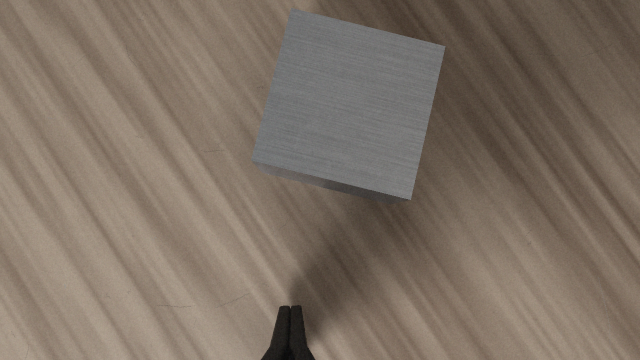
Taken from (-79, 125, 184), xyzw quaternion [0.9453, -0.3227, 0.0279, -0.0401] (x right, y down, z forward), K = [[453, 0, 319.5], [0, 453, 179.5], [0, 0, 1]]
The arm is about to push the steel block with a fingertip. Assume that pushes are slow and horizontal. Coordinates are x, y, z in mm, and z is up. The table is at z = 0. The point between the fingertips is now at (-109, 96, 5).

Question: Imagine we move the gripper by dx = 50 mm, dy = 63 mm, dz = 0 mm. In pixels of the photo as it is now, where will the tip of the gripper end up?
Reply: (294, 125)

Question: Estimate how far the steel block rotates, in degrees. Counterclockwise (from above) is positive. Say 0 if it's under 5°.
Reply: -37

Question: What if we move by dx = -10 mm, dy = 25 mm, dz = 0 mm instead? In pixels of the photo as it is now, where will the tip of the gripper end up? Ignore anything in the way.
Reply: (231, 294)

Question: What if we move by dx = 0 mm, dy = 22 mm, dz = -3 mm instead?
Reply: (258, 285)
